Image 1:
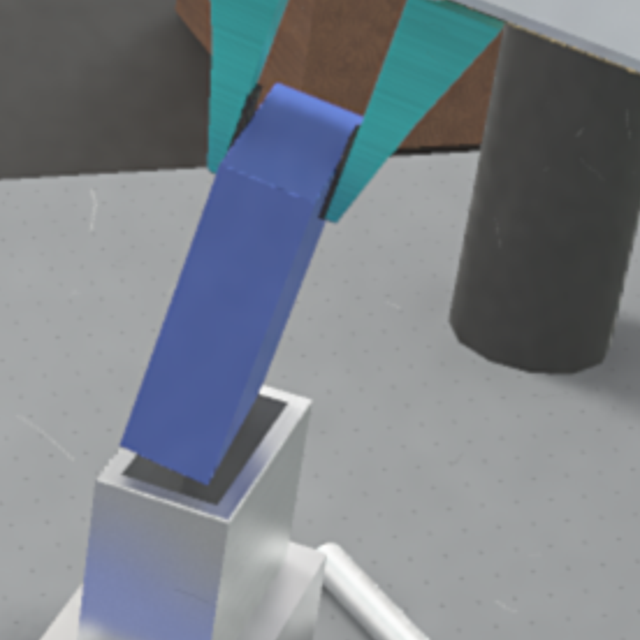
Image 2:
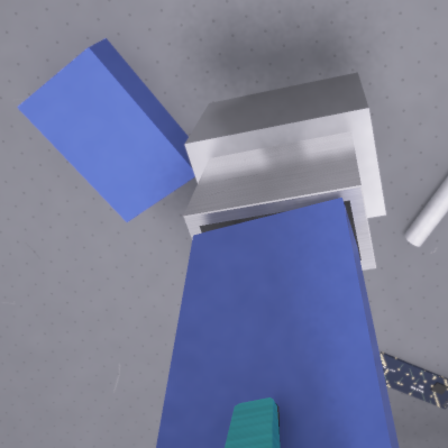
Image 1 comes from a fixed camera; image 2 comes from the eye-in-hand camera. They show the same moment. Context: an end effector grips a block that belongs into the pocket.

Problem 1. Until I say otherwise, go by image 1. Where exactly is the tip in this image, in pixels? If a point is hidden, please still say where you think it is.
(192, 416)
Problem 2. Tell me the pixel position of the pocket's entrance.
(207, 437)
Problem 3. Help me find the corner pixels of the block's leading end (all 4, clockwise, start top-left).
(178, 351), (261, 387), (207, 486), (118, 446)
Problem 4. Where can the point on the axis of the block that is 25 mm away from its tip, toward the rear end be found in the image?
(225, 328)
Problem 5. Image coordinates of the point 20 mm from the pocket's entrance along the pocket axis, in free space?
(217, 363)
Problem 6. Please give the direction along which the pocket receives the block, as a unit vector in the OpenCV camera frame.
[-0.05, 0.88, 0.47]
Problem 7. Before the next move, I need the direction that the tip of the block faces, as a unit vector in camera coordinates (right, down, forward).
[-0.22, 0.84, 0.50]
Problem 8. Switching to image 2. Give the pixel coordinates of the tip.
(276, 240)
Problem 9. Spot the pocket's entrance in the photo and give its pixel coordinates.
(280, 243)
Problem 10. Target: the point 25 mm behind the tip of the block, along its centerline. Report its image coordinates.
(277, 302)
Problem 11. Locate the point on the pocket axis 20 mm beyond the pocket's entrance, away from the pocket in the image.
(277, 280)
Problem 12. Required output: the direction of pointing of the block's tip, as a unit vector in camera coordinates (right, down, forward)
[-0.02, -0.58, 0.81]
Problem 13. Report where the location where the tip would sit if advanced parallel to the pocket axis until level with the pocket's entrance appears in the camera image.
(277, 233)
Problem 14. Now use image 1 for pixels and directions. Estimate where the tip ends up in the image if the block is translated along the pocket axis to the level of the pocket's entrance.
(190, 433)
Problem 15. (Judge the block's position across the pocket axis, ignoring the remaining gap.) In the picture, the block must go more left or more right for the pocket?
More right
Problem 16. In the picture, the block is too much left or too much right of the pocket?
Too much left
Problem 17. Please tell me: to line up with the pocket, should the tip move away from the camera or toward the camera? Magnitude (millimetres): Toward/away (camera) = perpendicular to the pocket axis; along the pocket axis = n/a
toward, 0.9 mm
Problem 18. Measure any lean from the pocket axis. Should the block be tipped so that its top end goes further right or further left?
left
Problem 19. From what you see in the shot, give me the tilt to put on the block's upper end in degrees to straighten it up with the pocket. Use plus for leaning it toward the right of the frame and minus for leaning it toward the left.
-10.5°
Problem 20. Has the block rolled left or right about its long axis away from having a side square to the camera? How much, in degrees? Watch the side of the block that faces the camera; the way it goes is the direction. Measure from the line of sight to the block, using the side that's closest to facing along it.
left, 5.5 degrees
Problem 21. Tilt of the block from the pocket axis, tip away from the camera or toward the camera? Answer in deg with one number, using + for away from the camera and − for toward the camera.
+0.7
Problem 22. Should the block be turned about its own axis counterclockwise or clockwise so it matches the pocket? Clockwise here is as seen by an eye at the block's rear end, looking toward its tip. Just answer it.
clockwise
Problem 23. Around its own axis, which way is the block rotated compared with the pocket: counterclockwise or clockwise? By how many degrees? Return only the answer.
counterclockwise, 4.2 degrees
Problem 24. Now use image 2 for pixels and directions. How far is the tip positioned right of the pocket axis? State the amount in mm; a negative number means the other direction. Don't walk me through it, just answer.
-1.5
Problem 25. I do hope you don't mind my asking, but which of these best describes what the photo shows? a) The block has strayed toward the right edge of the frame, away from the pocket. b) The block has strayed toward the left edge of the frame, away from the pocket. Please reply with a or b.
b
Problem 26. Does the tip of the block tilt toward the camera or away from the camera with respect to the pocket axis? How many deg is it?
toward, 9.1 degrees
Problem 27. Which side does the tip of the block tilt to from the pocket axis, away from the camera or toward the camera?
toward
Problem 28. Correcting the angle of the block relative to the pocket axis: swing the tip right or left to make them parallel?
right
